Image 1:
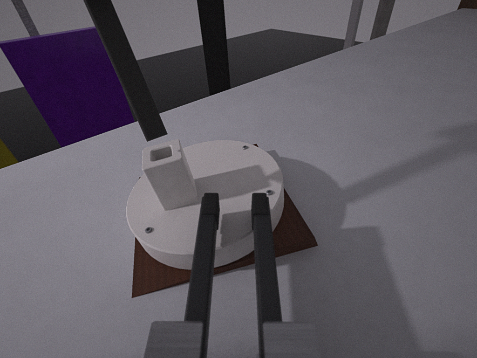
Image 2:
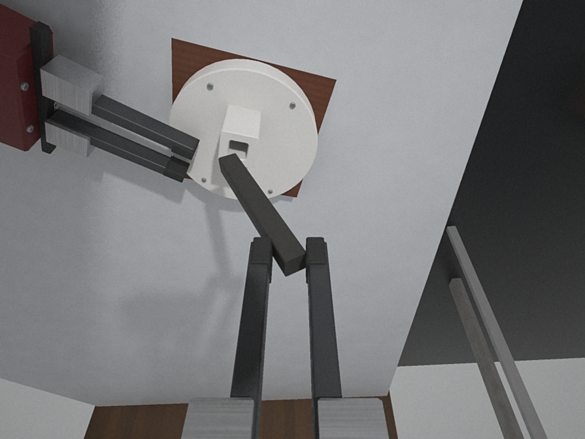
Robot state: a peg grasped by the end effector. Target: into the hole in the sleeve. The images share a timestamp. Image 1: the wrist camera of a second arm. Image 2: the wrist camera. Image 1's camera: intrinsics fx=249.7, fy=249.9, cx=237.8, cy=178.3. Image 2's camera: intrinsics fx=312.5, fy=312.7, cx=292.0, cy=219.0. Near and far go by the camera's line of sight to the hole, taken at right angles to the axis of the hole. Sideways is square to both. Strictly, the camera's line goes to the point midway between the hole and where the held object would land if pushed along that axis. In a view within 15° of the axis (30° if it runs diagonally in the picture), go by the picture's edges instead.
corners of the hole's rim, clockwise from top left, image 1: (151, 150), (170, 145), (172, 155), (151, 161)
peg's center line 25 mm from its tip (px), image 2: (243, 186)
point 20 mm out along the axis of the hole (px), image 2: (234, 168)
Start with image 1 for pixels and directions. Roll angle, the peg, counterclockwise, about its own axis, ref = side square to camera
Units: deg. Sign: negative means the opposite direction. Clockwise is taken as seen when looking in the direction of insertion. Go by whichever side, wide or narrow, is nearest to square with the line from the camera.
4.1
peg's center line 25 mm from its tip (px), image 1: (137, 93)
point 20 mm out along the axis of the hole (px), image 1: (148, 123)
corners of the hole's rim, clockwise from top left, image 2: (229, 140), (248, 144), (246, 160), (227, 156)
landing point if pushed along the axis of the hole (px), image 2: (230, 151)
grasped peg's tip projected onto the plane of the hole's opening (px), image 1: (164, 155)
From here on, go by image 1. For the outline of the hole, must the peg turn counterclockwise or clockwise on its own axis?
clockwise
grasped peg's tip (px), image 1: (157, 138)
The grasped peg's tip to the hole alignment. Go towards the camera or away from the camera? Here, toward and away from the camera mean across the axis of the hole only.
away
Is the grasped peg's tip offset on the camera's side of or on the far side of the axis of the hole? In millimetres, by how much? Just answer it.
4.6 mm to the camera's side
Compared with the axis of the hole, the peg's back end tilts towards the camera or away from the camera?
away
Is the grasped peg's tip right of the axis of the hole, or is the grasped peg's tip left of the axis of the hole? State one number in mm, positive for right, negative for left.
1.2
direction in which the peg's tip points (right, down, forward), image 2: [-0.48, -0.64, 0.61]
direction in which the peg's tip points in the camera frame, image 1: [0.33, 0.91, 0.26]
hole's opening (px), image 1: (161, 152)
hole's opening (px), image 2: (237, 150)
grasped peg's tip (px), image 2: (228, 163)
